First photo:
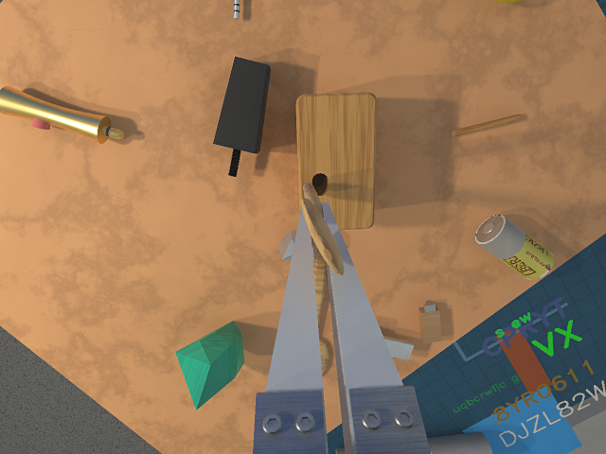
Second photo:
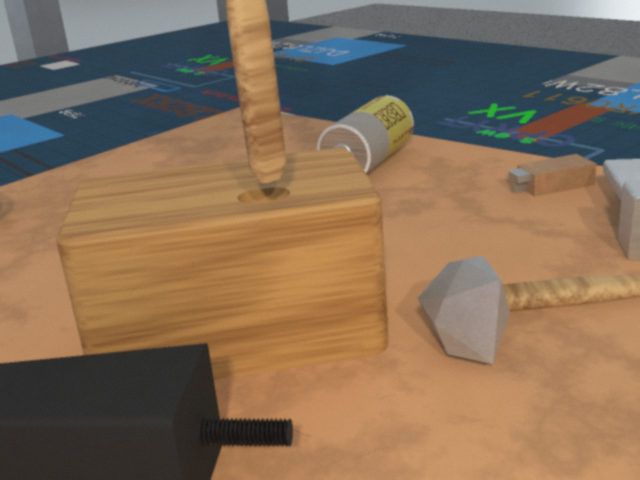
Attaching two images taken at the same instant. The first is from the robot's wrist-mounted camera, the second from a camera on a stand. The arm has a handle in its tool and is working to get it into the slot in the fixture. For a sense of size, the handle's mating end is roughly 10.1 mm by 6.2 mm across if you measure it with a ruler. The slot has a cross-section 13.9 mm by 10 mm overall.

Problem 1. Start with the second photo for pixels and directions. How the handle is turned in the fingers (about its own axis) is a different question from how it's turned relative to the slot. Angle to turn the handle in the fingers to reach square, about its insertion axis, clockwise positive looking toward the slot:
+27°
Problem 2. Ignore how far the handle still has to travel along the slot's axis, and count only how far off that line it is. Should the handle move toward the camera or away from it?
away
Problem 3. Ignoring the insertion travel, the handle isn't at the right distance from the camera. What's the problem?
It's too close to the camera.
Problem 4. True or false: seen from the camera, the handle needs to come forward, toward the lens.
False
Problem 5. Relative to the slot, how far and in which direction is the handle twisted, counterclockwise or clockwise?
It's twisted 27° counterclockwise.
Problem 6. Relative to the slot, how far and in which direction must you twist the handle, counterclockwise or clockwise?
Twist it 27° clockwise.
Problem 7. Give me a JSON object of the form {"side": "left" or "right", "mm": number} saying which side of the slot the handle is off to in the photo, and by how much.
{"side": "right", "mm": 2.1}
